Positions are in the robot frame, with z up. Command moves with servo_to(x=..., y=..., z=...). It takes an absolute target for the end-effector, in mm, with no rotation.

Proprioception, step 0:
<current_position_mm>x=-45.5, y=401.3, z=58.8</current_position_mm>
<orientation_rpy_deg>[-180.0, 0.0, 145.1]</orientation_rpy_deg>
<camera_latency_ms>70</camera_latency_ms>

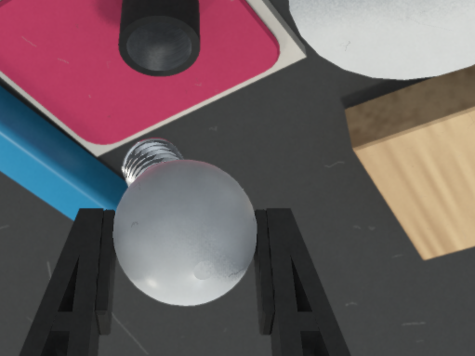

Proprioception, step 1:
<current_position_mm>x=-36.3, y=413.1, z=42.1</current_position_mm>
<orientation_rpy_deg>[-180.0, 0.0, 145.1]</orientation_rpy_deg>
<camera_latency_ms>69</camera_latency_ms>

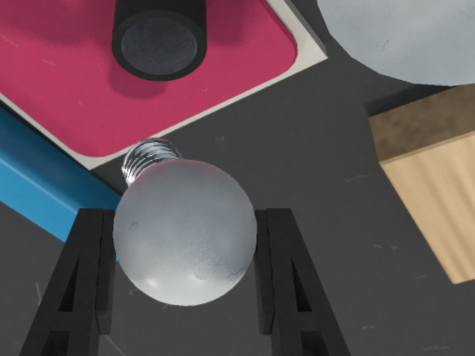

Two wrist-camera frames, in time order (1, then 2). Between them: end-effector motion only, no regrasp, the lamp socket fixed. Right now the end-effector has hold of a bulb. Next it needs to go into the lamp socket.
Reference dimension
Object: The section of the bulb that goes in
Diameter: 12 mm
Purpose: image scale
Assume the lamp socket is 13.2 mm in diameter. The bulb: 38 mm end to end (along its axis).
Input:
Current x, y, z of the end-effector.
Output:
x=-36.3, y=413.1, z=42.1

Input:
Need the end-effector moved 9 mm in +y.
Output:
servo_to(x=-36.3, y=422.1, z=42.1)
